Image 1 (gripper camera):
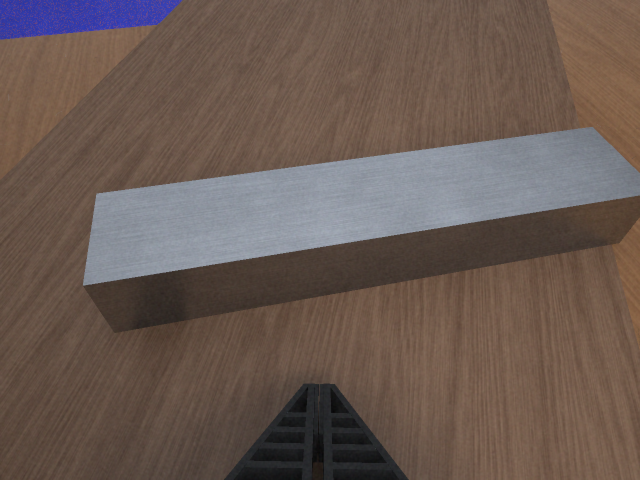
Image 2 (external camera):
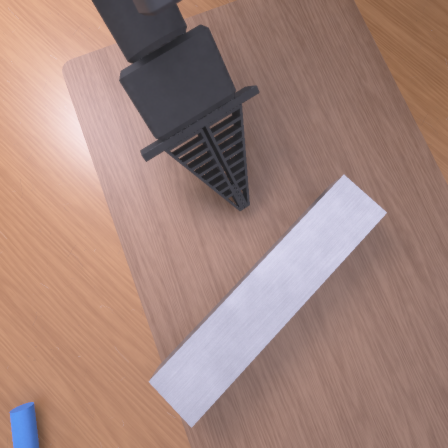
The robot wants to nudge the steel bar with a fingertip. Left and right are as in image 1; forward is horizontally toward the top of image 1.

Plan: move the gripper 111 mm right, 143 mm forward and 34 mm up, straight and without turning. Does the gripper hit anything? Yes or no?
Yes

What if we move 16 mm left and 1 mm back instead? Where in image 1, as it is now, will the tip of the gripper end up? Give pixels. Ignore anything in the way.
(272, 399)
